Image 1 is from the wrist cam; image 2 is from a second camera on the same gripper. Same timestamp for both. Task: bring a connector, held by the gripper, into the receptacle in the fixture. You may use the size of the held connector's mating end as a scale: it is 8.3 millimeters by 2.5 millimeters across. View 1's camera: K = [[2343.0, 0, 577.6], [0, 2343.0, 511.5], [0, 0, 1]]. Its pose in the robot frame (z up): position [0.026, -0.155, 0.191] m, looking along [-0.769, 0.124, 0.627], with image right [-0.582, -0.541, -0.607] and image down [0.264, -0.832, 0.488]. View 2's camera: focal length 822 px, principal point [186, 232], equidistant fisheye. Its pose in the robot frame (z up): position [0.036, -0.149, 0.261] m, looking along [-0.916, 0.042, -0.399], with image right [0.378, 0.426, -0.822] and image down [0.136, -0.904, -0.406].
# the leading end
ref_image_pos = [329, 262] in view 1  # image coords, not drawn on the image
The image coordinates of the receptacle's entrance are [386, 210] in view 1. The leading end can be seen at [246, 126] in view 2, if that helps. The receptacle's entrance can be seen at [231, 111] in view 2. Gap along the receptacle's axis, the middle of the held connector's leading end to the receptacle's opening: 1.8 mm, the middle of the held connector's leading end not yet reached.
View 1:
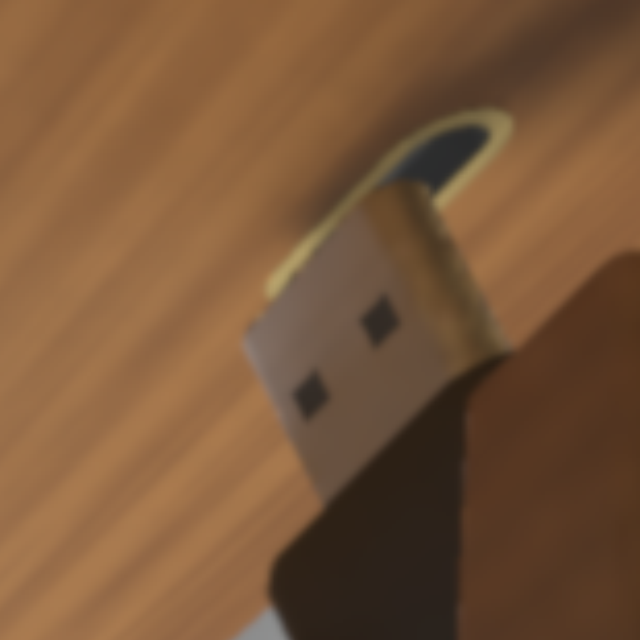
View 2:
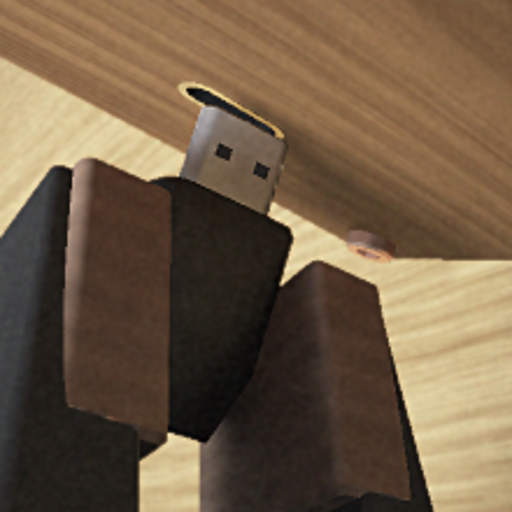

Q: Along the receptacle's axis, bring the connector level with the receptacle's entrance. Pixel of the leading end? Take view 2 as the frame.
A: [253, 106]
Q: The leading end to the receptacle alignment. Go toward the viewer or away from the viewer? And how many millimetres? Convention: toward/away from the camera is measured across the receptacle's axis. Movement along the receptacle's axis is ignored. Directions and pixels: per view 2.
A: 3 mm away
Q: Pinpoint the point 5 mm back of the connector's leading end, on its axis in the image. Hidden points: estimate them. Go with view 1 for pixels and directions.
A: [402, 406]
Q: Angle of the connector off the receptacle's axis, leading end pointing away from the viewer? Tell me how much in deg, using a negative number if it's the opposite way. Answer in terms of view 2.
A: 0.4
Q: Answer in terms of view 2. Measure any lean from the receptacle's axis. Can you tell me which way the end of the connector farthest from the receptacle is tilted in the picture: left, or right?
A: Right
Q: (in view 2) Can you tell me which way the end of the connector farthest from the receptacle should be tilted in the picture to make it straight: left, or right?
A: Left
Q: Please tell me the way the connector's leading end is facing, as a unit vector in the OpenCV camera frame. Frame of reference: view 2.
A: [0.30, -0.93, 0.20]
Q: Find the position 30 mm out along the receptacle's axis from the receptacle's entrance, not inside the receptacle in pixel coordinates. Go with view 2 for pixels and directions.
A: [100, 447]
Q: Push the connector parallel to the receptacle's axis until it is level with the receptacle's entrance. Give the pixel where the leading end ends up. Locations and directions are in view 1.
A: [304, 211]
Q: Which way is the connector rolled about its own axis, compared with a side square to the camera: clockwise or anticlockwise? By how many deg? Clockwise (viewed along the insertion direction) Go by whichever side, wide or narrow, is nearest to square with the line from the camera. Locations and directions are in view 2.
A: 26.8° clockwise
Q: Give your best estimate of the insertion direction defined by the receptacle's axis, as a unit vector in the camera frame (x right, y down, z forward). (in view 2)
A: [0.36, -0.91, 0.19]
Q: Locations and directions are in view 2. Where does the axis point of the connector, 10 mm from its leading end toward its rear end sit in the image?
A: [209, 241]
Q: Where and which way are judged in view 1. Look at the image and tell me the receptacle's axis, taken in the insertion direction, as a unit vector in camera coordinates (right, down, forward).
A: [-0.44, -0.86, 0.25]
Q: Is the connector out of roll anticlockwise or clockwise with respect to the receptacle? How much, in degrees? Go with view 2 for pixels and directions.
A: 0.3° clockwise
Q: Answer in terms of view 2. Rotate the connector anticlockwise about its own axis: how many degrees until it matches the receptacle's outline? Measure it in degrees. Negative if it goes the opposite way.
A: 0.3
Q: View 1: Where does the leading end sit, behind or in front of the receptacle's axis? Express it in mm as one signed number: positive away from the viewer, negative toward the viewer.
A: -3
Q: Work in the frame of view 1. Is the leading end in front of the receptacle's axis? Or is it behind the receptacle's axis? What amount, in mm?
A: 3 mm in front
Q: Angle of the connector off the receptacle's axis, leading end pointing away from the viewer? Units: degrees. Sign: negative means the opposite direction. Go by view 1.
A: 3.1
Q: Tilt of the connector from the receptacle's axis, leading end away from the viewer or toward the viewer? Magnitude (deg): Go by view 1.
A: 3.1° away
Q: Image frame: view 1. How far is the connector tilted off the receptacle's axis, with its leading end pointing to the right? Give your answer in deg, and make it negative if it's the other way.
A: -1.0
